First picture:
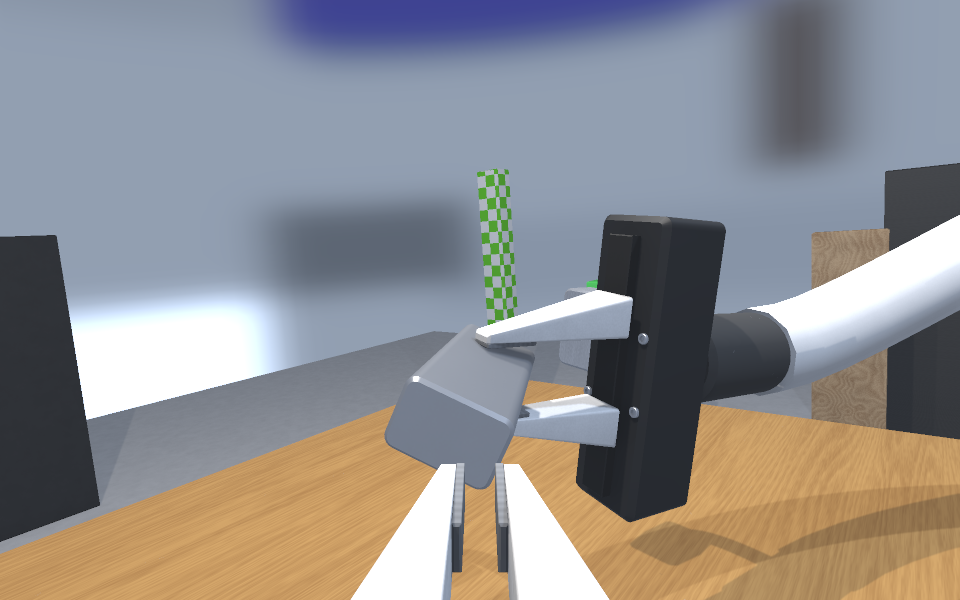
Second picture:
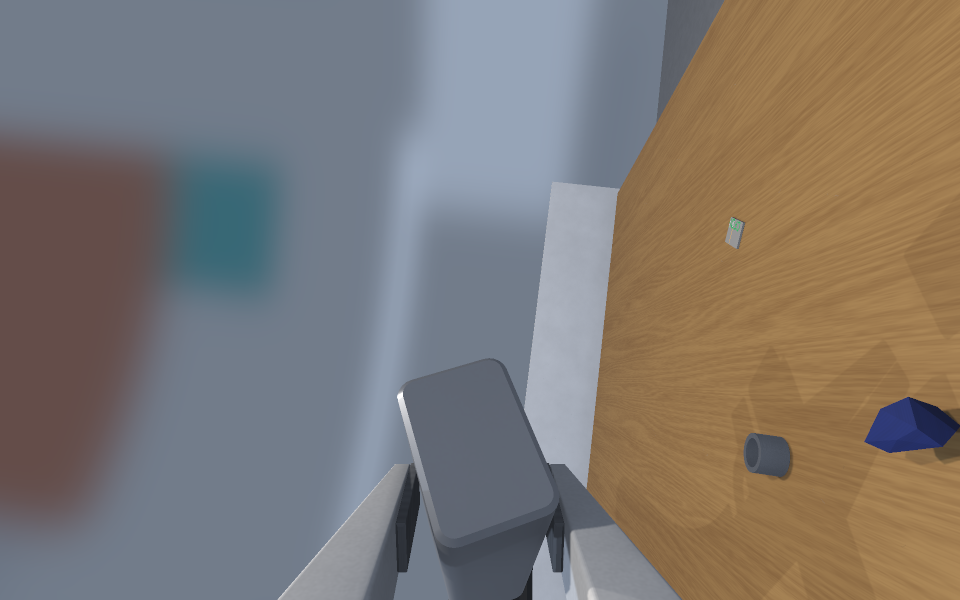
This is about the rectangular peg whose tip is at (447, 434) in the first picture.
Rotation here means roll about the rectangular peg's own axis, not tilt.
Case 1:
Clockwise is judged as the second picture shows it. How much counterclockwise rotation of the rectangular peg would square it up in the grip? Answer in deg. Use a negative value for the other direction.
-19

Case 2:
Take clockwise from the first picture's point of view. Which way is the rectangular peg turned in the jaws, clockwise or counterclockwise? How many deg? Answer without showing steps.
19 deg clockwise
